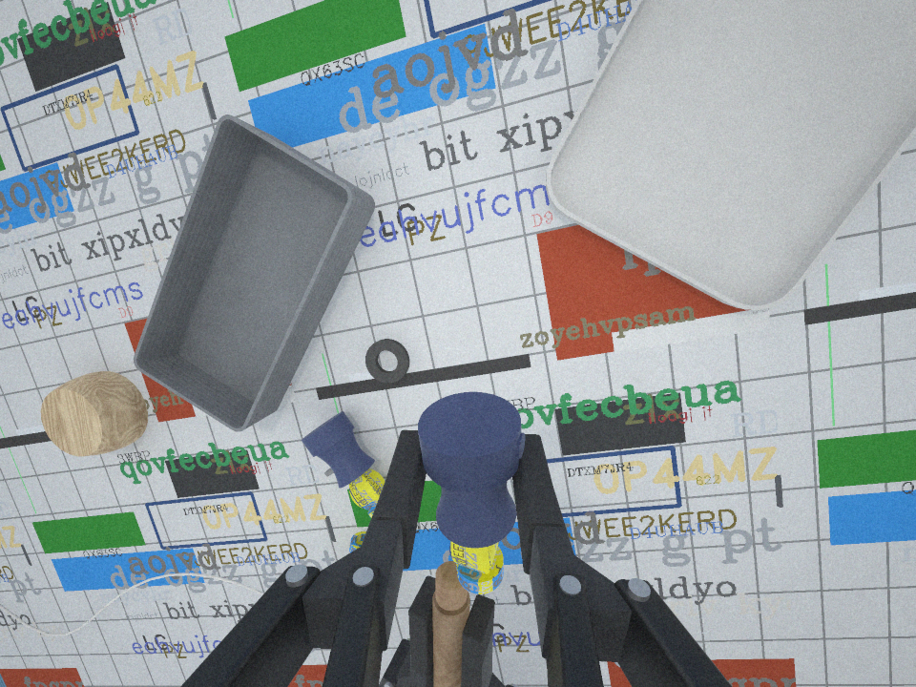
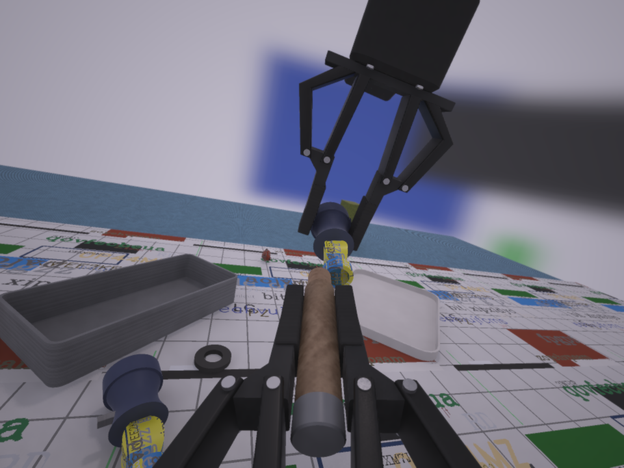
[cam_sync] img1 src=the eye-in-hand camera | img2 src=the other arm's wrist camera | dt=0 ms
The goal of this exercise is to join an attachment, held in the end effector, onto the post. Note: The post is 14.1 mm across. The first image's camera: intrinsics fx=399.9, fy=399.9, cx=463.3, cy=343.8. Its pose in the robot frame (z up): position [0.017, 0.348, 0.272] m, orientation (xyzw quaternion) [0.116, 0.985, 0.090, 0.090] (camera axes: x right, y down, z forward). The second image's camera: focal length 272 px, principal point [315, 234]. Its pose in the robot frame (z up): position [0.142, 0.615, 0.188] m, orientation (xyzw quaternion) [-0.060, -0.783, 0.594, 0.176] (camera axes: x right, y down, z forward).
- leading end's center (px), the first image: [480, 571]
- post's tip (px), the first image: [451, 571]
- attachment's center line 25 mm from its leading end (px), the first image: [477, 531]
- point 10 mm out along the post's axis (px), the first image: [451, 554]
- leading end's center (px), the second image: [338, 277]
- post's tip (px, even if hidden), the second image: [319, 275]
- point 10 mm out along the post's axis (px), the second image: [319, 267]
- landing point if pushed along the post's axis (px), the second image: [338, 279]
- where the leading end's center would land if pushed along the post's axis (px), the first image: [480, 575]

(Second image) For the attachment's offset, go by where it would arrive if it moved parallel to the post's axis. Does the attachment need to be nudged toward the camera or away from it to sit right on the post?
Toward it

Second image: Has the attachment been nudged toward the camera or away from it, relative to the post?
Away from it

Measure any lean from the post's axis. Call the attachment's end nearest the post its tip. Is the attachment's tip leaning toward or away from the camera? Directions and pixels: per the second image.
It's leaning away from the camera.

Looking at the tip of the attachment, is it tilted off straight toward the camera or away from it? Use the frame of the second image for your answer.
Away

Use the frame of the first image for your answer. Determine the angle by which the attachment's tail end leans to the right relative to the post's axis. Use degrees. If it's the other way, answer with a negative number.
-5

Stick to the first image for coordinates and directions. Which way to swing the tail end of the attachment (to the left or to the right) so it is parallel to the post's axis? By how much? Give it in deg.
right, 5°
